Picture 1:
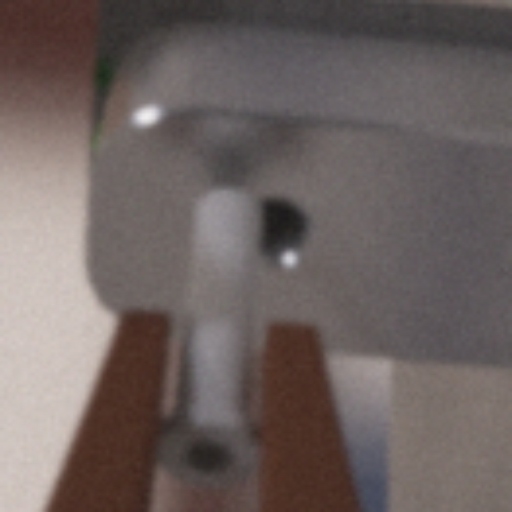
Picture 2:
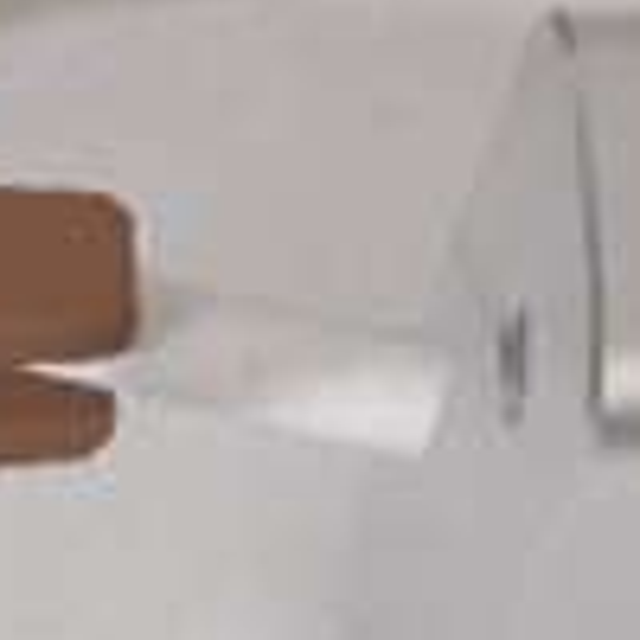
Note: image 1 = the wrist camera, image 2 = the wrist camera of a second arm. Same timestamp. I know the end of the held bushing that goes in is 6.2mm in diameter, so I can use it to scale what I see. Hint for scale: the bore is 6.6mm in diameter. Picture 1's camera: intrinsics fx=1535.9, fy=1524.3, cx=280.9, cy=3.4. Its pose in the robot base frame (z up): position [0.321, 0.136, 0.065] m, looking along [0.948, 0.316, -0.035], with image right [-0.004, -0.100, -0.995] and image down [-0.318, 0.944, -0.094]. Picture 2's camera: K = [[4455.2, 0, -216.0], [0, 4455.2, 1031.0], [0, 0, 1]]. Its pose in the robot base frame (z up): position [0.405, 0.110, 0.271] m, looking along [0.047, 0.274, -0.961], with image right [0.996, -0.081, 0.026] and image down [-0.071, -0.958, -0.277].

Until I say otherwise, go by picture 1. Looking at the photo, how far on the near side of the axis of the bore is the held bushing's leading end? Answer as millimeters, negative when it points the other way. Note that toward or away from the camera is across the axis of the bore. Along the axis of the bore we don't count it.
+5.0
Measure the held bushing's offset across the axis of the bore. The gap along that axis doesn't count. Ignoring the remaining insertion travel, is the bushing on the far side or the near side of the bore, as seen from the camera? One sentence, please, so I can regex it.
It is on the near side.
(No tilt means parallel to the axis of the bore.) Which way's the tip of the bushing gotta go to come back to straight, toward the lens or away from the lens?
Away
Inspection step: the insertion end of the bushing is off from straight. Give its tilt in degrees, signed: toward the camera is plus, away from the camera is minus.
16°
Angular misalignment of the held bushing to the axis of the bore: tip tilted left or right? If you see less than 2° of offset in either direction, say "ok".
ok
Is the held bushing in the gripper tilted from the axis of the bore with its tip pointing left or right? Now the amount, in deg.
1° right
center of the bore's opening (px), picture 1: (275, 232)
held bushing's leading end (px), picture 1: (229, 212)
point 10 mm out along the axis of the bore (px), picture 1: (274, 286)
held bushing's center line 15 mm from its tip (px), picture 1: (218, 336)
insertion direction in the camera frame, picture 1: [0.00, -0.36, 0.93]
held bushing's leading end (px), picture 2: (434, 402)
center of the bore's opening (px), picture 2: (513, 354)
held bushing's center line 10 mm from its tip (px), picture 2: (243, 357)
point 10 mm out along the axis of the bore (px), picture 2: (323, 358)
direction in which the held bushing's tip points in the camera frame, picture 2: [0.97, 0.24, -0.04]
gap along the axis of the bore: 5.3 mm
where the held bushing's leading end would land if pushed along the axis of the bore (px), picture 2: (537, 399)
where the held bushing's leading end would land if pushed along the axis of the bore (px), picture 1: (231, 186)
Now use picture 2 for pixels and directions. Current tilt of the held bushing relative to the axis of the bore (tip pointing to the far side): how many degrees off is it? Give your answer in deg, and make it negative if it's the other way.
-6
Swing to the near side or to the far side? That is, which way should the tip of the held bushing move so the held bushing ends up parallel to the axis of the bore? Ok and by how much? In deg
6° to the far side
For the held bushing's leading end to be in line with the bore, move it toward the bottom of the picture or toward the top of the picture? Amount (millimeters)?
2.3 mm up
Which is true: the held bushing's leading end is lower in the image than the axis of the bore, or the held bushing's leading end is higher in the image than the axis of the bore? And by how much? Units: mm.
2.3 mm lower
